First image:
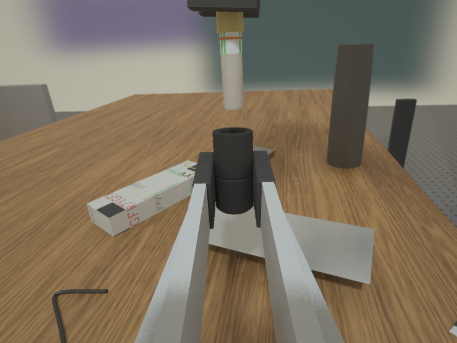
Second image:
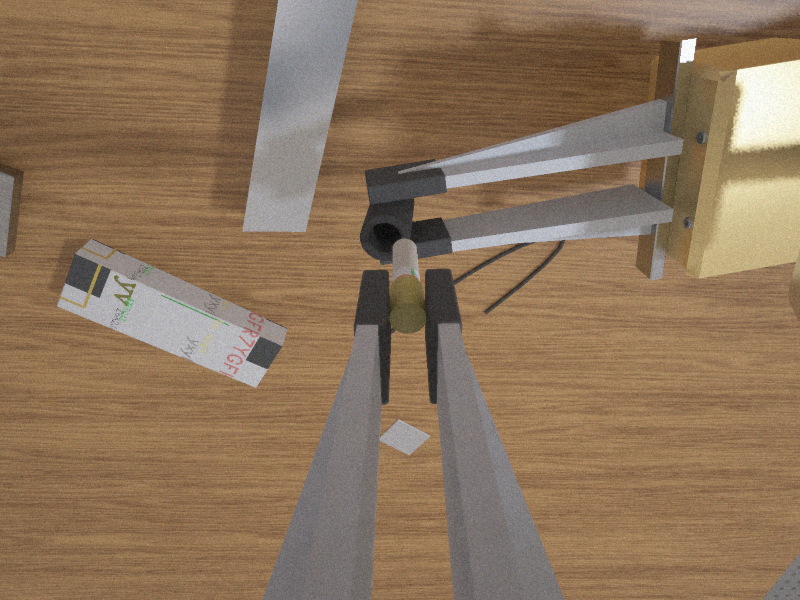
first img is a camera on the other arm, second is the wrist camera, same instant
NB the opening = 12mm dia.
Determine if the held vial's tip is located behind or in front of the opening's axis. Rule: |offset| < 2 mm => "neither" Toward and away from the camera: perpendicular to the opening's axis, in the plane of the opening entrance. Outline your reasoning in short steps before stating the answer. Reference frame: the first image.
The first image: tip at (233, 108), opening at (232, 130)
The second image: tip at (404, 248), opening at (384, 239)
Let g be the gap along the axis, d the offset away from the first image's camera, and s the offset to the right in the first image
s ≈ 0.7 mm
In the first image it looks 9.4 mm out along the axis: 0.98 g + 0.18 d = 9.4
In the second image it looks 7.4 mm across the axis (right is positive): -0.94 d - 0.35 s = 7.4
Solving: g = 11.1 mm, d = -8.1 mm
Answer: In front
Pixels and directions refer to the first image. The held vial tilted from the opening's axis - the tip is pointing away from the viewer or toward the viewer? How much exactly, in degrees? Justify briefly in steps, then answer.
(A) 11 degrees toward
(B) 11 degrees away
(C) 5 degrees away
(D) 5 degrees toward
If it were straight, the held vial would be seen about 84° from end-on
It's seen about 79° from end-on
Its tail end leans 84 - 79 = 5° toward the viewer, so its tip points away from the viewer
Answer: C
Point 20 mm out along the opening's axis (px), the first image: (231, 85)
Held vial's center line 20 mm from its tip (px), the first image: (231, 56)
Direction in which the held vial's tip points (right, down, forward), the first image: [0.04, 0.92, 0.38]
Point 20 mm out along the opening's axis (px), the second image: (379, 264)
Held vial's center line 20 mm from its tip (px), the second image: (405, 276)
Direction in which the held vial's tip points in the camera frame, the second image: [-0.03, -0.52, 0.85]
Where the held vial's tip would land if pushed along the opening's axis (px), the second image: (406, 235)
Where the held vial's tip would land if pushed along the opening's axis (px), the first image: (234, 134)
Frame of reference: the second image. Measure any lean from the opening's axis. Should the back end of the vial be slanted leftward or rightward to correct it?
It should be slanted leftward.
